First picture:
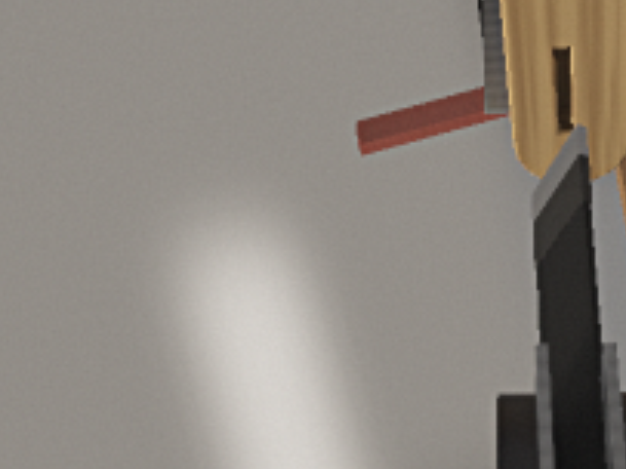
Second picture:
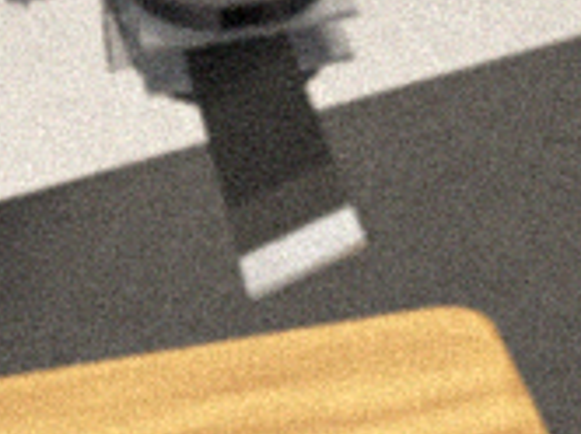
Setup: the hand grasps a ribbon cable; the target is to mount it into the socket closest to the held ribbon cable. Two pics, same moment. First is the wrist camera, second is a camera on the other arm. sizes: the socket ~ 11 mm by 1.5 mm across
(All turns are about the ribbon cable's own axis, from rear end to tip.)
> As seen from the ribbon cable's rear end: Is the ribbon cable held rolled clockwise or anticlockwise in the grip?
Clockwise
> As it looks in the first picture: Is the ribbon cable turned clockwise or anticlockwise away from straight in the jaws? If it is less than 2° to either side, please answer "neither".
Clockwise
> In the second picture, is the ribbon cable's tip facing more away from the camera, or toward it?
Toward
